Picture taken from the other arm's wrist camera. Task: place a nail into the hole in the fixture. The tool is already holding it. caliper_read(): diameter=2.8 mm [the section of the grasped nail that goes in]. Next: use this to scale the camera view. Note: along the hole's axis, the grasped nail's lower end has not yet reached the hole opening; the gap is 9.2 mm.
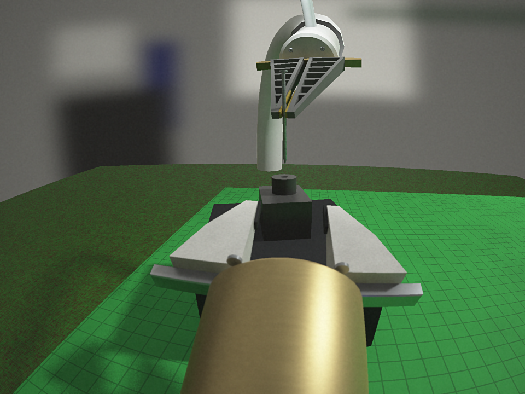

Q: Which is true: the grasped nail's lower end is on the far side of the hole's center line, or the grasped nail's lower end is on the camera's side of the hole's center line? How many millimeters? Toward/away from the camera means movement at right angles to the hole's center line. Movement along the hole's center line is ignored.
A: Can't tell exactly from this view: probably between 2 mm to the camera's side and 12 mm to the far side. I'd look again from closer, or from another side.
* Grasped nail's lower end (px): (285, 164)
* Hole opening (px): (284, 176)
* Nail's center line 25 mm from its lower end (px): (284, 129)
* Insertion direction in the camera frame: [0.02, 0.96, 0.29]
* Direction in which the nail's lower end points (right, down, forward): [0.03, 0.96, 0.29]
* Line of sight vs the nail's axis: 80°
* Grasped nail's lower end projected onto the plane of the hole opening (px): (285, 176)
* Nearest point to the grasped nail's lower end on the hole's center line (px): (284, 164)
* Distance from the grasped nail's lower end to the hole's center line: 1 mm
